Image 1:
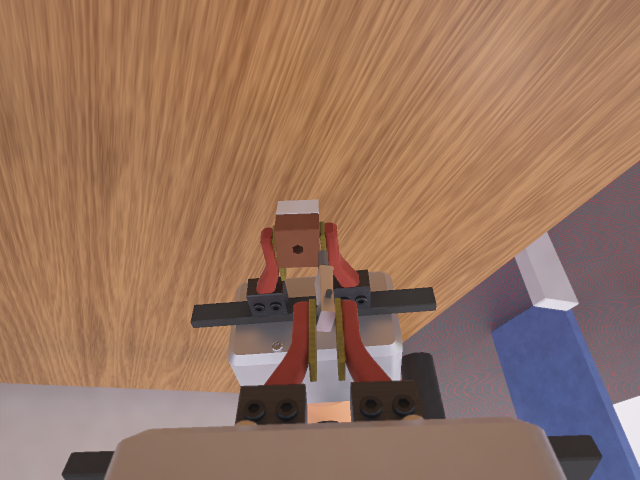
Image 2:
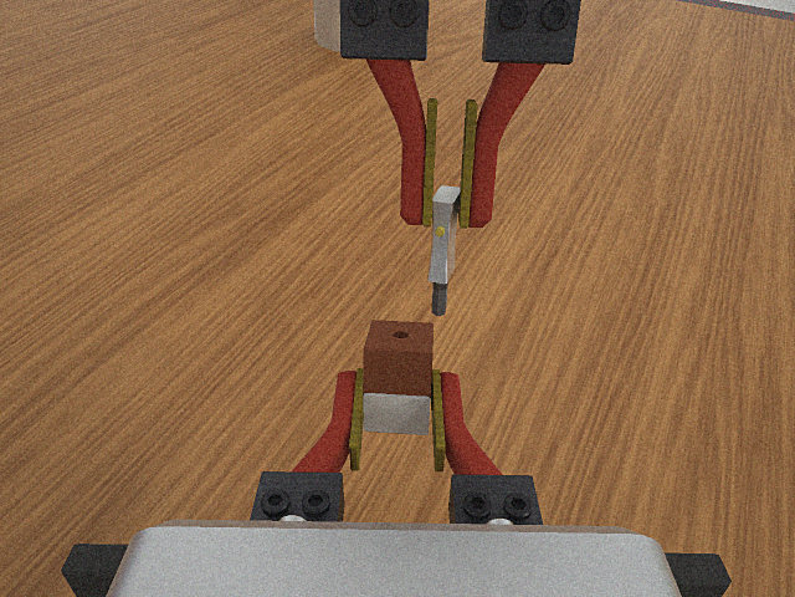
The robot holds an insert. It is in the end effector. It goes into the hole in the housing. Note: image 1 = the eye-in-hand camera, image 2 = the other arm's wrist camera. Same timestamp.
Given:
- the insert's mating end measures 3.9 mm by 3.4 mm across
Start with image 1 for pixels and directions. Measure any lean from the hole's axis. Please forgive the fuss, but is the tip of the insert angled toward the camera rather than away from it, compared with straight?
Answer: Yes
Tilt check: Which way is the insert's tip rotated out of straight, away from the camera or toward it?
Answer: The tip is rotated 9° toward the camera.
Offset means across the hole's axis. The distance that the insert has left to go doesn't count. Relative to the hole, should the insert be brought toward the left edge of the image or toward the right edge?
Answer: It should be brought toward the left edge.
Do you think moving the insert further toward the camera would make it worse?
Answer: Yes
